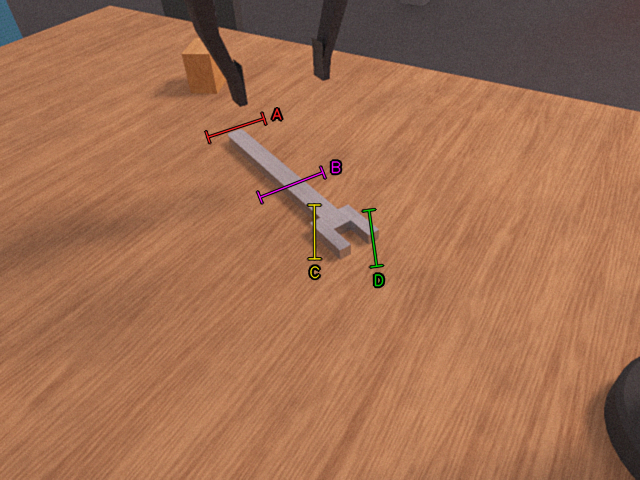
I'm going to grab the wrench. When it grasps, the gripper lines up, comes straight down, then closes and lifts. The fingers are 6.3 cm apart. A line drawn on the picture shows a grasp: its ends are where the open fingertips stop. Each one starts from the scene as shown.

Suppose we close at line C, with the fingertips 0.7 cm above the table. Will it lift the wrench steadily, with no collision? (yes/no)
no

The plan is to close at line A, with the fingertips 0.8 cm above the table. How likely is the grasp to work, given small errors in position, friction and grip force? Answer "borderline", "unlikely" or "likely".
unlikely

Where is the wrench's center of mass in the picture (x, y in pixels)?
[293, 187]

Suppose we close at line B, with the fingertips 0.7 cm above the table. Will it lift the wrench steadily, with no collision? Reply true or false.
true
